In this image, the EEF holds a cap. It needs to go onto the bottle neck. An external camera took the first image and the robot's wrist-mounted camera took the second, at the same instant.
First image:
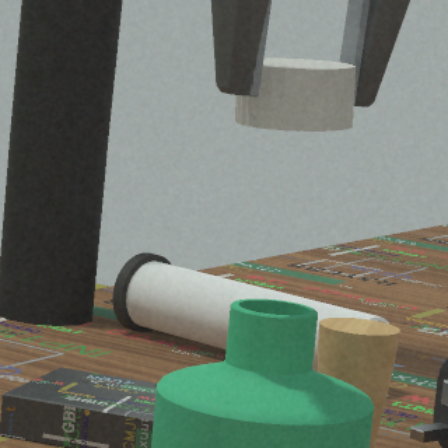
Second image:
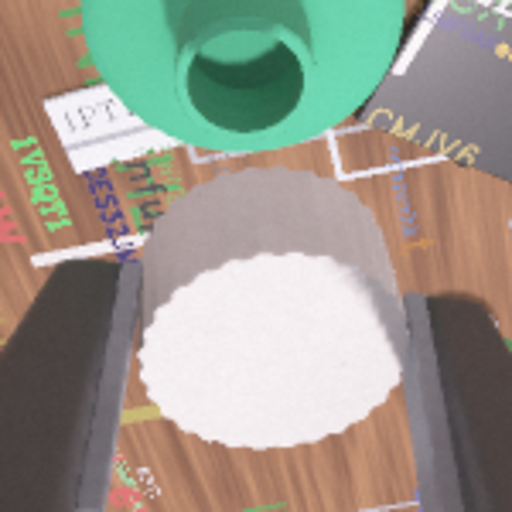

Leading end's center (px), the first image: [293, 123]
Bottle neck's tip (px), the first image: [274, 307]
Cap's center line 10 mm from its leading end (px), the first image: [295, 80]
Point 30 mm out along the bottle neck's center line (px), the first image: [287, 180]
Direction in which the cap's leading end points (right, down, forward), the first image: [-0.05, 0.98, 0.20]
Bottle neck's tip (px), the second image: [245, 82]
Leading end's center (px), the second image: [263, 267]
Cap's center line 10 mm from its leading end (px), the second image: [272, 331]
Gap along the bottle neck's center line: 0.0434 m
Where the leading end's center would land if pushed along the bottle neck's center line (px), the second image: [254, 73]
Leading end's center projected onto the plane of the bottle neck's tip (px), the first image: [275, 309]

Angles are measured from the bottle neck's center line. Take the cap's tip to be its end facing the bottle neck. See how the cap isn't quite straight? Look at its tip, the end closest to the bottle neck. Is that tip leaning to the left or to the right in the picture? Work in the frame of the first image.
Right

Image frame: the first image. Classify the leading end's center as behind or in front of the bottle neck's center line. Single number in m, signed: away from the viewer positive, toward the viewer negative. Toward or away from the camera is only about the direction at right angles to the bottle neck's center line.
-0.0020

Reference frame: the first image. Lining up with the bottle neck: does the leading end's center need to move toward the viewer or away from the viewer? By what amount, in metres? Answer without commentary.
0.0020 m away

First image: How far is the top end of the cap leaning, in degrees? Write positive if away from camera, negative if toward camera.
-2°

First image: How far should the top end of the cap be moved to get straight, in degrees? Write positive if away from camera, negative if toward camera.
+2°

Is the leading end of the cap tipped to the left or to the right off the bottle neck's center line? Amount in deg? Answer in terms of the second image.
4° left
